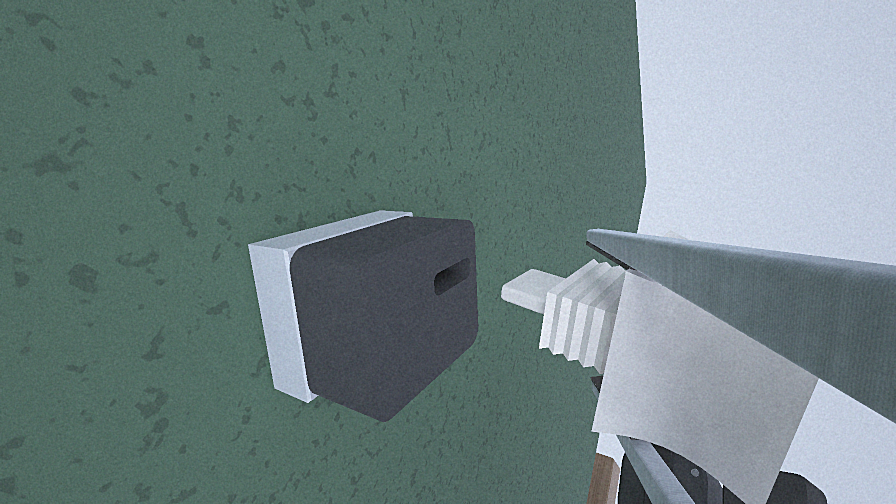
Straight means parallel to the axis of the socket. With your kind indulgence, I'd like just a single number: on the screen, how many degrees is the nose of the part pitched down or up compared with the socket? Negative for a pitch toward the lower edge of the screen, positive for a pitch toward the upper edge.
+9.3°

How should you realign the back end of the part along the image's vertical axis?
Tilt it up

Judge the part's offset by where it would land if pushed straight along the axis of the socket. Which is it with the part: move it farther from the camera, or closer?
Move it closer to the camera, 3.8 mm.

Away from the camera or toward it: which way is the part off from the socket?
away

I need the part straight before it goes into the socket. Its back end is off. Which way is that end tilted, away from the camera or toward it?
Toward the camera.

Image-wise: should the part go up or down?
Down

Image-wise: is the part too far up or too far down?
Too far up

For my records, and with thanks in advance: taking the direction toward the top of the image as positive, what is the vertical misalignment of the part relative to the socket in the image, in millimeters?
+0.8 mm
